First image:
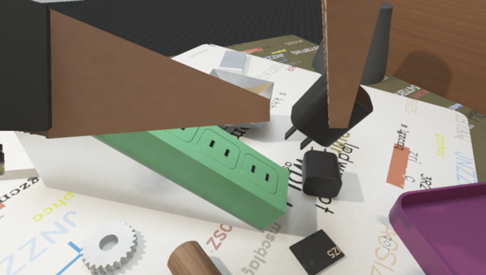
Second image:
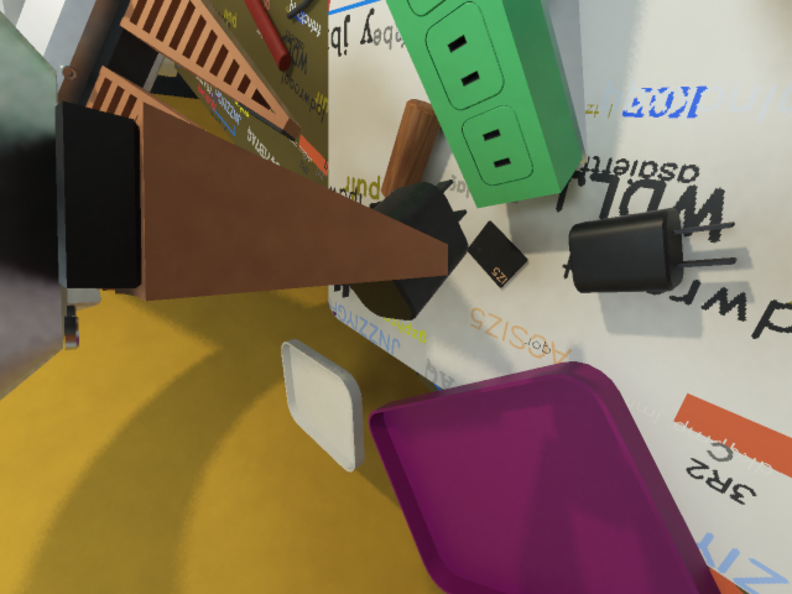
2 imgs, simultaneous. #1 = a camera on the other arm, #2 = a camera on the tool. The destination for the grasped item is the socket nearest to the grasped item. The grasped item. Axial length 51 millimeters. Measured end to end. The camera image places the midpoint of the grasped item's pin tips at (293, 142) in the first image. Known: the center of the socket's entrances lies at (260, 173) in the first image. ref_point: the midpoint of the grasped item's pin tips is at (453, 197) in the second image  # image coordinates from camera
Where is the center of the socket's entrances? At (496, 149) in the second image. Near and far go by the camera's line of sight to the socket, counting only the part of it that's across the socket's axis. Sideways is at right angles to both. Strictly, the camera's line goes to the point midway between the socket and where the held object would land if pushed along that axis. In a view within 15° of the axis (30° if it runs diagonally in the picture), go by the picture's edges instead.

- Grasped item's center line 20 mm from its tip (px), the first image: (313, 123)
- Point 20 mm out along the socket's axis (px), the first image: (276, 158)
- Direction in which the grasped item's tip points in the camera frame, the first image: [-0.52, 0.60, 0.62]
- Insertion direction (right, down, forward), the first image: [-0.52, 0.61, 0.60]
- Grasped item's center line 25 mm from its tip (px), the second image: (417, 236)
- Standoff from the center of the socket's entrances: 39 mm
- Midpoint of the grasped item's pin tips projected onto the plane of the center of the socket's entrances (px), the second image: (497, 149)
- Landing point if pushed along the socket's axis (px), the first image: (260, 173)

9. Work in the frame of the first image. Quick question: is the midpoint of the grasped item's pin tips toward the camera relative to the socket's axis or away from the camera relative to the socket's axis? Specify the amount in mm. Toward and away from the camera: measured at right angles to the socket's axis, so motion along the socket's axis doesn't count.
0 mm

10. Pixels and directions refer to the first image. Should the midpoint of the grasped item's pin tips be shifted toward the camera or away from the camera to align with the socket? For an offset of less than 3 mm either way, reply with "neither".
neither
